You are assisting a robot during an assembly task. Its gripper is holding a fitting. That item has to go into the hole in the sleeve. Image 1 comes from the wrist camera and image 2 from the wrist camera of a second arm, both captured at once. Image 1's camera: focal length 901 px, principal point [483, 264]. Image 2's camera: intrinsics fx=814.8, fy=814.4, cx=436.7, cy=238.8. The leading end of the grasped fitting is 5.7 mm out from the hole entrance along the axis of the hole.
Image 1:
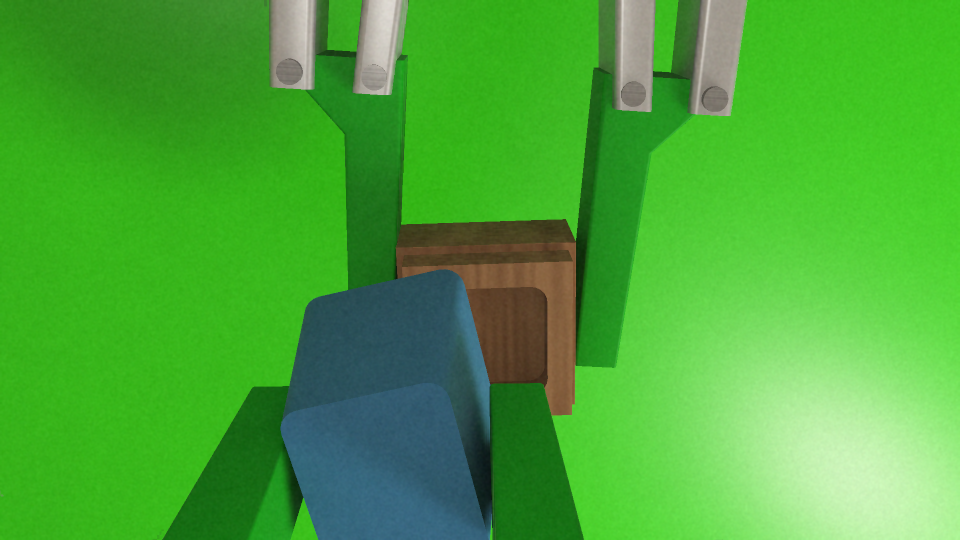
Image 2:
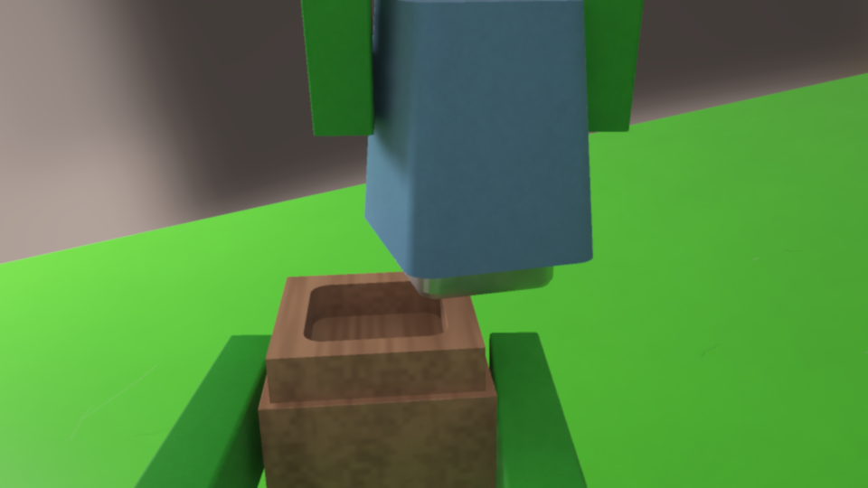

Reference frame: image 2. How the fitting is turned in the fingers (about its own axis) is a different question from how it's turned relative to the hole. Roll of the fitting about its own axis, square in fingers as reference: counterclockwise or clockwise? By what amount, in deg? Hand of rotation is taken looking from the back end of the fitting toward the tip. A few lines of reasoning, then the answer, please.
Across its tip, its midline runs from [407, 277] to [529, 264]
Square in the fingers, that would run from [405, 272] to [532, 269]
So it's rolled about 13° counterclockwise
Answer: counterclockwise, 13 deg
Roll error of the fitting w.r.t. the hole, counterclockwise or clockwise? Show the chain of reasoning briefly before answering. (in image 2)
Across its tip, its midline runs from [407, 277] to [529, 264]
Matched to the hole, that would run from [405, 272] to [532, 268]
So it's rolled about 12° counterclockwise
Answer: counterclockwise
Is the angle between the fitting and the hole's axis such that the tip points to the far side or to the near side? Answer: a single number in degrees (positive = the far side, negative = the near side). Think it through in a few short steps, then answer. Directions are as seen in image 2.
Tip at [469, 270]
30 mm back along its center line: [471, 81]
If it were straight, that would be at [468, 81]
The difference has a component of 0.8 px to the far side
At about 1.09 px/mm, that's 0.8 / 1.09 = 0.7 mm
Its back end leans asin(0.7 / 30) = 1° that way, so its tip points to the near side
Answer: -1
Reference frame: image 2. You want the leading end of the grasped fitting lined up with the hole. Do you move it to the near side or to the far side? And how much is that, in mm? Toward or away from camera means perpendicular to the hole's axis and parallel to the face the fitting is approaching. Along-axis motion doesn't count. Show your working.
Image 2: tip at [469, 270], hole at [375, 308]
Image 1: tip at [407, 358], hole at [489, 343]
Let g be the gap along the axis, d the offset away from image 2's camera, and s the offset to the right in image 2
s ≈ 15.2 mm
In image 2 it looks 5.2 mm out along the axis: 0.91 g + 0.41 d - 0.03 s = 5.2
In image 1 it looks 1.4 mm out along the axis: 0.39 g + 0.91 d - 0.1 s = 1.4
Solving: g = 5.9 mm, d = 0.7 mm
Answer: near side, 0.7 mm
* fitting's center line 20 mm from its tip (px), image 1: [399, 412]
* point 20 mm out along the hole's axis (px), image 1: [493, 389]
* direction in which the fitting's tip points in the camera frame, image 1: [-0.01, -0.33, 0.94]
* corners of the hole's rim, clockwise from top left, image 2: [311, 285], [438, 279], [450, 334], [301, 342]
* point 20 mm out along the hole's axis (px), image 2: [370, 188]
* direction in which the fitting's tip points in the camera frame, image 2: [0.00, 0.95, 0.31]
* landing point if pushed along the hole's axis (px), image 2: [469, 303]
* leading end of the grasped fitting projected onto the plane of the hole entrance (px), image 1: [408, 346]
